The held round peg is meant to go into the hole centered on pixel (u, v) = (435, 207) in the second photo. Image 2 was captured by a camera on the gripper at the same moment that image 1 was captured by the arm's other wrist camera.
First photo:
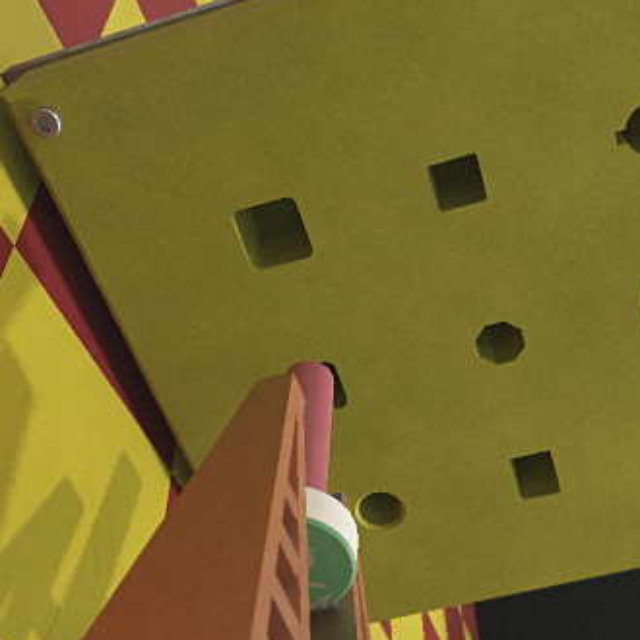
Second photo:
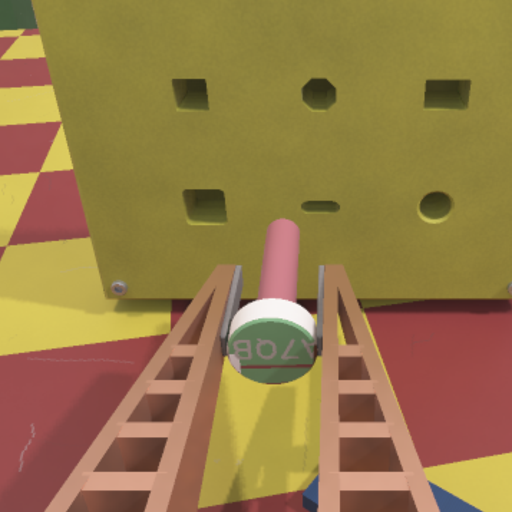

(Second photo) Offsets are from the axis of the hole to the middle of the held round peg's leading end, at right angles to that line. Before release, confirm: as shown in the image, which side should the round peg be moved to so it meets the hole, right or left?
Right
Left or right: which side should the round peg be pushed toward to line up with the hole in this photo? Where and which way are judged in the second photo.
right
